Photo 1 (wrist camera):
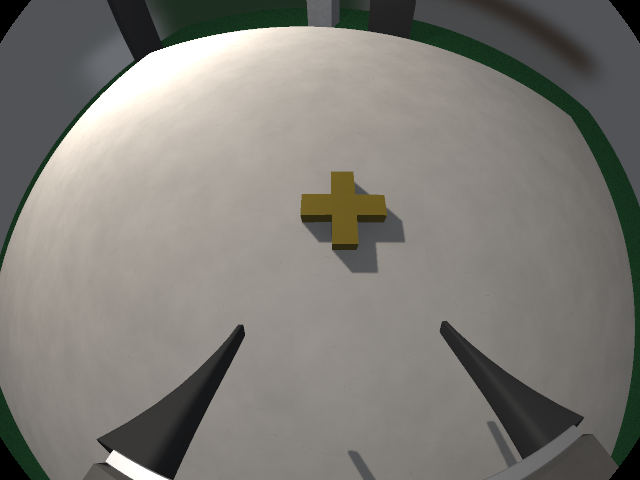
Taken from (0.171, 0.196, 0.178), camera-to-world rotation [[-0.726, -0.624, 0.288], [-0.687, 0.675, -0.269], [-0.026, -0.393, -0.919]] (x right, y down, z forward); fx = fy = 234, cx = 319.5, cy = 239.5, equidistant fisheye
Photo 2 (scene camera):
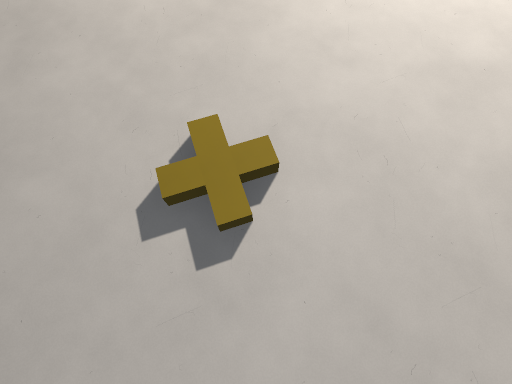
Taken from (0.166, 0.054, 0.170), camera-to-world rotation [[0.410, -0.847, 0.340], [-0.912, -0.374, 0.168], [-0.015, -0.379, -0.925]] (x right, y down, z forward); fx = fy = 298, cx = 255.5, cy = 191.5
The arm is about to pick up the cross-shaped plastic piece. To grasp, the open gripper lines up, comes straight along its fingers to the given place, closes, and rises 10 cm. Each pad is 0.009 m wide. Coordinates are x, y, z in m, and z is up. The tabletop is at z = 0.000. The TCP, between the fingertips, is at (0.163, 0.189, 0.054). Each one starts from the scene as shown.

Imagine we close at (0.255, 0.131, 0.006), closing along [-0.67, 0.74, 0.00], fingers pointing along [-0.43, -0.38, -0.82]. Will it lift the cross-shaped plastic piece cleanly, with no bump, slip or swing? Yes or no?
Yes

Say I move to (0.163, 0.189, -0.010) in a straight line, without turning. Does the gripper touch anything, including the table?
Yes.

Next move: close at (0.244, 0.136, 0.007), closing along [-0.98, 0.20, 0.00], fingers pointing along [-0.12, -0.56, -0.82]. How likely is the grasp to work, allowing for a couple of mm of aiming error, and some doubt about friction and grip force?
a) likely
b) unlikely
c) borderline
b

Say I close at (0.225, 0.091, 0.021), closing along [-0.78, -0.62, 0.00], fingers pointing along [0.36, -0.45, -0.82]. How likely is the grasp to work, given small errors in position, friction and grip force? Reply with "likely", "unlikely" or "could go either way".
unlikely

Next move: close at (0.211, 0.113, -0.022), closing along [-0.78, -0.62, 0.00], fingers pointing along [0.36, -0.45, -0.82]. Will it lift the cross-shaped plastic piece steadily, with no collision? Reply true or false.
false

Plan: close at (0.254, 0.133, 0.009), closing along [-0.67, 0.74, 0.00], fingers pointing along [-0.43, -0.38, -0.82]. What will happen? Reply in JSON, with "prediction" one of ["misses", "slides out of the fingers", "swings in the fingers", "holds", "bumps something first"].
{"prediction": "holds"}

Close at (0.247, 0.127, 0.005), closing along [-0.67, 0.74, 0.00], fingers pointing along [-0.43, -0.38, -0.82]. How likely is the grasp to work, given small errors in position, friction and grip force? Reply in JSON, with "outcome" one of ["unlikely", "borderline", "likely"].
{"outcome": "likely"}

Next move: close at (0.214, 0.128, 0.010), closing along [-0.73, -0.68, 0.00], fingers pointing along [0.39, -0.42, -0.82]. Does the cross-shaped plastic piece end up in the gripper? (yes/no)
yes

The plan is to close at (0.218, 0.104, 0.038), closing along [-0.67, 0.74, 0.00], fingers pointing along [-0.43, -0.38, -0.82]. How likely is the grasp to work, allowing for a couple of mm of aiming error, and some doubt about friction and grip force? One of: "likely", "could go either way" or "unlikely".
unlikely

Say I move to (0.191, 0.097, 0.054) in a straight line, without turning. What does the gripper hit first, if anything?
Nothing

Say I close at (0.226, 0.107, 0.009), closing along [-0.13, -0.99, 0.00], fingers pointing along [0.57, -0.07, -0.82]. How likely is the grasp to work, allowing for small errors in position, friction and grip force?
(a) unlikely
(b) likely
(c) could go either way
c

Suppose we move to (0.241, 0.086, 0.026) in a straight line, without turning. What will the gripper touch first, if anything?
Nothing
